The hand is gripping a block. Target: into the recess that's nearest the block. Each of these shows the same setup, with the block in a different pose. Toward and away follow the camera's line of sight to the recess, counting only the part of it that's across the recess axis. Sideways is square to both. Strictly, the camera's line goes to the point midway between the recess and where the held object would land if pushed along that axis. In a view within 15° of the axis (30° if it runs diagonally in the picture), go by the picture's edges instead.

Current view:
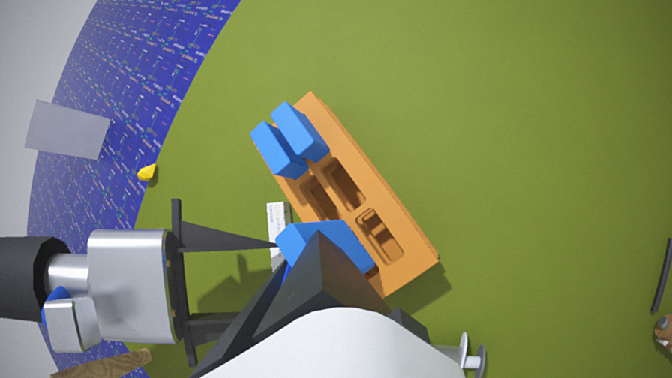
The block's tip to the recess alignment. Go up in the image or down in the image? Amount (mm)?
down, 4.6 mm
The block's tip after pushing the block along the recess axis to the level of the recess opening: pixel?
[352, 246]

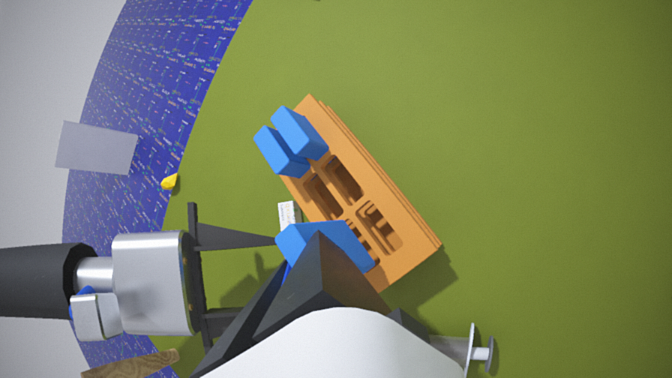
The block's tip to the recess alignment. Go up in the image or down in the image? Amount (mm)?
0.0 mm
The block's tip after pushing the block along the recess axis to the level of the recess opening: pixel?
[357, 245]

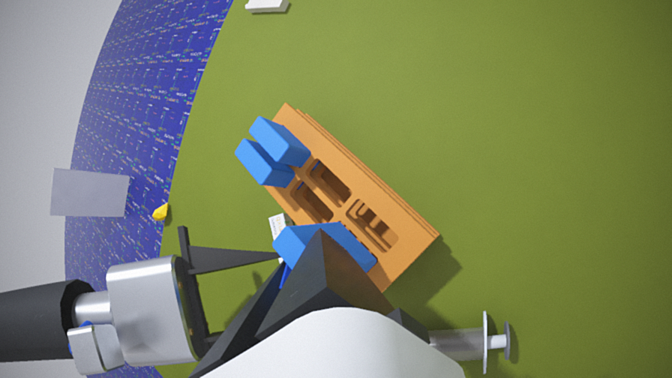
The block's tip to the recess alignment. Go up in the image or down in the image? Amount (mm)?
up, 0.2 mm
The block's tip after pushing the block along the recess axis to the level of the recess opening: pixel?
[352, 247]
